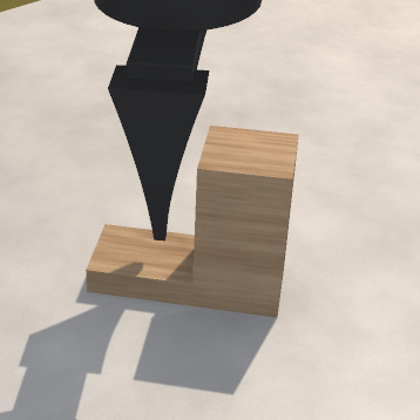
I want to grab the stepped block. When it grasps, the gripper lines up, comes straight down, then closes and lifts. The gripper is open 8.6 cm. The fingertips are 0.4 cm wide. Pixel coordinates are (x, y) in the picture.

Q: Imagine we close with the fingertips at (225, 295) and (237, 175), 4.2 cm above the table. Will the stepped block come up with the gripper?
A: Yes.
